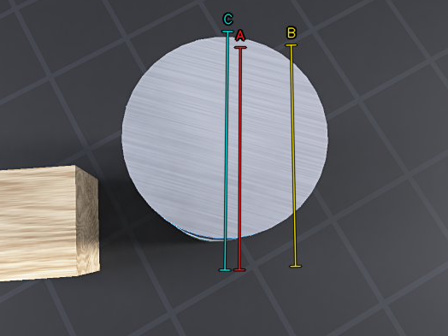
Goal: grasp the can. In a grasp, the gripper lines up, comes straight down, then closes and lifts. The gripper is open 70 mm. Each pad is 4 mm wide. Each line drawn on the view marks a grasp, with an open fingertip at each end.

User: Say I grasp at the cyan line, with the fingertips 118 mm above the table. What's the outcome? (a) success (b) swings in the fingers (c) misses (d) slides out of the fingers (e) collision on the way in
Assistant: a
